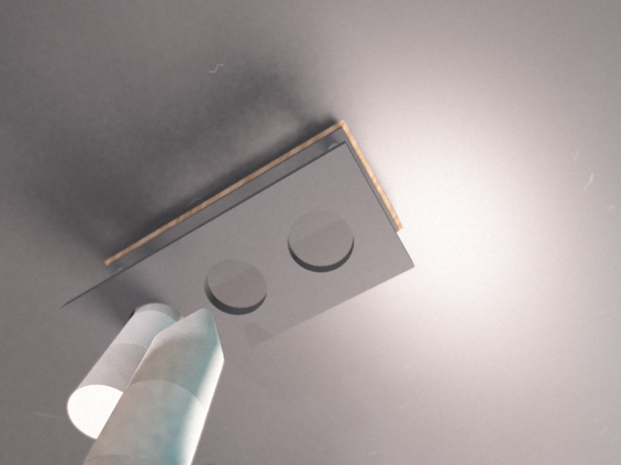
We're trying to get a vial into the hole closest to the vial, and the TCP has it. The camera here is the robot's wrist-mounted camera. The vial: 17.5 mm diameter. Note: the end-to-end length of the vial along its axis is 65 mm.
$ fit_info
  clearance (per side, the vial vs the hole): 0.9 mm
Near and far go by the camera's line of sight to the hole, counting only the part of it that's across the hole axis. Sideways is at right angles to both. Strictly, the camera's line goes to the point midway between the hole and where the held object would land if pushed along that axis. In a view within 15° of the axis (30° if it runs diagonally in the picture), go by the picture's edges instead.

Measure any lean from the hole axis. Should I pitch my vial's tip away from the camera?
Yes.
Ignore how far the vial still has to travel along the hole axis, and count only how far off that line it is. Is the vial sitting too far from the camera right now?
Yes
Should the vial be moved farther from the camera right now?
No
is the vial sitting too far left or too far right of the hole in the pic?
too far left
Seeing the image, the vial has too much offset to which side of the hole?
The left
